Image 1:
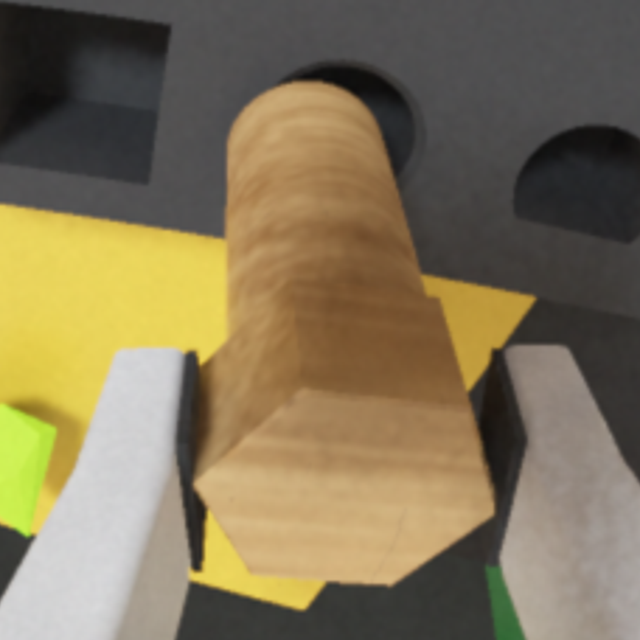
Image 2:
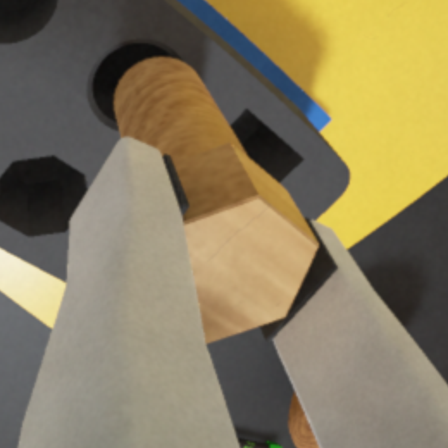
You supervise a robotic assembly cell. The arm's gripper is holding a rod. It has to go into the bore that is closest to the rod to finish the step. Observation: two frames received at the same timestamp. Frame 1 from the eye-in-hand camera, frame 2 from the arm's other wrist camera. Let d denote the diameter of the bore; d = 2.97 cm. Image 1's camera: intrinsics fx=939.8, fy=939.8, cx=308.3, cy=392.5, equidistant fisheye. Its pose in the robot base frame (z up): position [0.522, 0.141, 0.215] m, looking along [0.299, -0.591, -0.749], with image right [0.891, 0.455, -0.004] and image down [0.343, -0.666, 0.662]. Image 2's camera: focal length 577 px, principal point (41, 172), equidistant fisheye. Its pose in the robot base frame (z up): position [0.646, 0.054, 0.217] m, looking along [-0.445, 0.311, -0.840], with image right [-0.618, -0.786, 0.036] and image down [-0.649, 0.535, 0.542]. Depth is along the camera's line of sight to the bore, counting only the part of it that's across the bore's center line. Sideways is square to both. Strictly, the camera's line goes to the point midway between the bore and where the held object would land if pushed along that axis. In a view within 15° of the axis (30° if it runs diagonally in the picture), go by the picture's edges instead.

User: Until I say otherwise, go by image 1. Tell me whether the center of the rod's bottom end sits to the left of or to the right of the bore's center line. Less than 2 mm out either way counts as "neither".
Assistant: Left

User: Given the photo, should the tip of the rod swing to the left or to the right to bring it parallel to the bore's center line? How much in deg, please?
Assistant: Right, 4 deg

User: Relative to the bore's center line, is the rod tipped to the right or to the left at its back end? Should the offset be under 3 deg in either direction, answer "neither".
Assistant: Right

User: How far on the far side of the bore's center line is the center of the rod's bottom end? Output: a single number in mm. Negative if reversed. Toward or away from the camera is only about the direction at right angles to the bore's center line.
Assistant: 0.3
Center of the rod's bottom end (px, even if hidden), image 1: (304, 147)
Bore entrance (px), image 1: (339, 140)
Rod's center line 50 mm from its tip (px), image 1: (326, 305)
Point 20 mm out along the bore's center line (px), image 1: (342, 189)
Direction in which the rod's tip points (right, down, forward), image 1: [-0.07, -0.68, 0.73]
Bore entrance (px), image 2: (138, 88)
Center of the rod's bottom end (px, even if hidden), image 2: (158, 98)
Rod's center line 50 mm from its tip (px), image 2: (190, 177)
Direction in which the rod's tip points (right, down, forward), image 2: [0.02, -0.50, 0.87]
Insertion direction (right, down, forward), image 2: [-0.04, -0.54, 0.84]
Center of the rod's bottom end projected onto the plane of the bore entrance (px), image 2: (157, 95)
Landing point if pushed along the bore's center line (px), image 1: (304, 142)
